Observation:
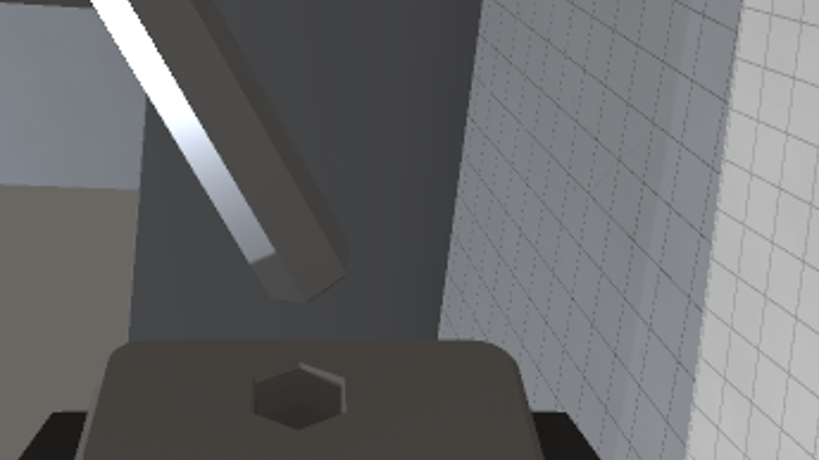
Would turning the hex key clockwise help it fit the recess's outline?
No.
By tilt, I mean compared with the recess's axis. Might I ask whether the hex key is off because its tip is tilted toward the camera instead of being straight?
No
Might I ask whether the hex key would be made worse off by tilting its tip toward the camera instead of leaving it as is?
No
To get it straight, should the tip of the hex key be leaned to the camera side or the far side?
Lean it 3.0° to the camera side.
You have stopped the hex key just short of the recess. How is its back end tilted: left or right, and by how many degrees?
Left, 26.4°
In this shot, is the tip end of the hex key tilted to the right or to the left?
It's tilted to the right.
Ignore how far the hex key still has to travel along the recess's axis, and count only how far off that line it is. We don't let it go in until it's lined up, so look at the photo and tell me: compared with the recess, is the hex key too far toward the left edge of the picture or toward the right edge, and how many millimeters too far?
Toward the right edge, 1.6 mm
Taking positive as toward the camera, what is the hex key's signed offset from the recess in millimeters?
-4.0 mm
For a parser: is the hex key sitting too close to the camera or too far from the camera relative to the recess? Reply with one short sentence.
It is too far from the camera.
